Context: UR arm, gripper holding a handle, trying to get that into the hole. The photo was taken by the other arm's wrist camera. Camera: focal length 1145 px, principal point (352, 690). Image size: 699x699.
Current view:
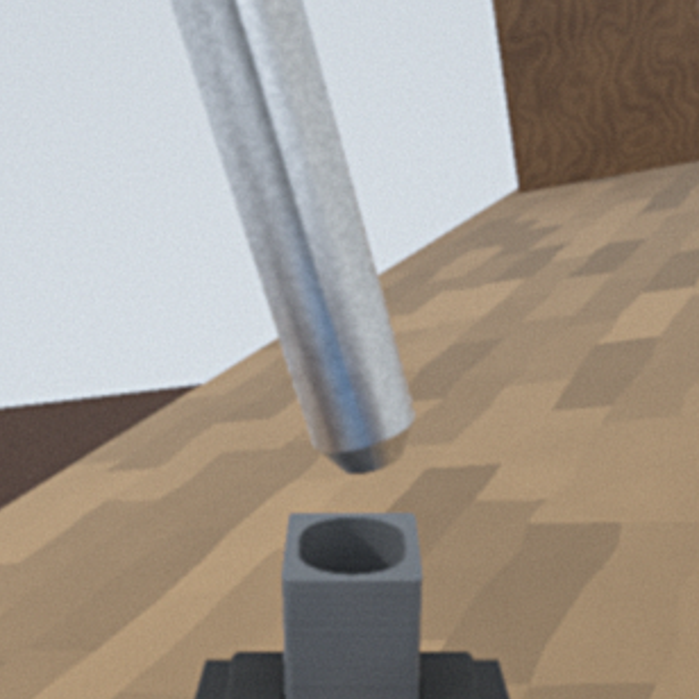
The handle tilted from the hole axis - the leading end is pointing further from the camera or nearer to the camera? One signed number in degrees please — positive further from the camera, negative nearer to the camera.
0.0
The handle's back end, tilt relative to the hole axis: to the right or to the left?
left
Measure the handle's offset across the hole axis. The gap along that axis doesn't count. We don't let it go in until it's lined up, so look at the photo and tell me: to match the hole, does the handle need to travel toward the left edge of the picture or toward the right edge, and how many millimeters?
Toward the left edge, 2.3 mm
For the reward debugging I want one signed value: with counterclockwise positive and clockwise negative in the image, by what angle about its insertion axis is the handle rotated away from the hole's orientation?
4.7°
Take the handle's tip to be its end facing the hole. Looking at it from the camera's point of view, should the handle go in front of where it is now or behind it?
behind
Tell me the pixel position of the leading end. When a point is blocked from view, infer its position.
(372, 457)
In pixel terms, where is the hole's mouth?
(352, 544)
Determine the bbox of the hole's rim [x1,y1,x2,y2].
[297, 517, 406, 574]
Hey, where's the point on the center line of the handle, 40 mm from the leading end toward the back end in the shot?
(257, 70)
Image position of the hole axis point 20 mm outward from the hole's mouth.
(352, 377)
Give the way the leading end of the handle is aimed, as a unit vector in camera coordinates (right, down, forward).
[0.28, 0.82, 0.49]
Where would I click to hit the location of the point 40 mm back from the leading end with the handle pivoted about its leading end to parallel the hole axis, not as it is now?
(376, 51)
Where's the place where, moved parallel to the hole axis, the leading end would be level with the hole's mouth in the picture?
(371, 552)
